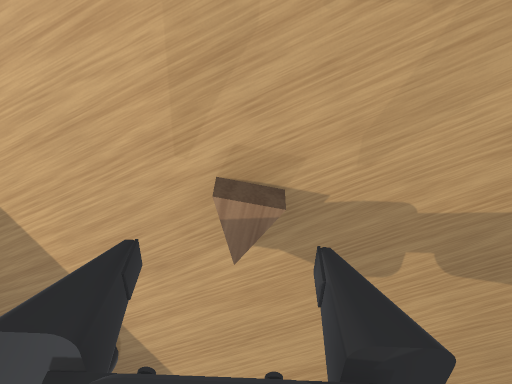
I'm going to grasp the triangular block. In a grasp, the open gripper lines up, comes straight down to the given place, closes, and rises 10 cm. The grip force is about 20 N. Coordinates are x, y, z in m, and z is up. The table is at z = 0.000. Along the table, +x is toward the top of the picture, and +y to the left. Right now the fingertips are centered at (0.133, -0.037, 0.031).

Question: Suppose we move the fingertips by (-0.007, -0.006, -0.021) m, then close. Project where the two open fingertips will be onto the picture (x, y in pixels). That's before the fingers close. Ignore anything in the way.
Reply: (168, 232) and (323, 238)

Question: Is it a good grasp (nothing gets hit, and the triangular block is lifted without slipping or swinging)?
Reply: Yes.
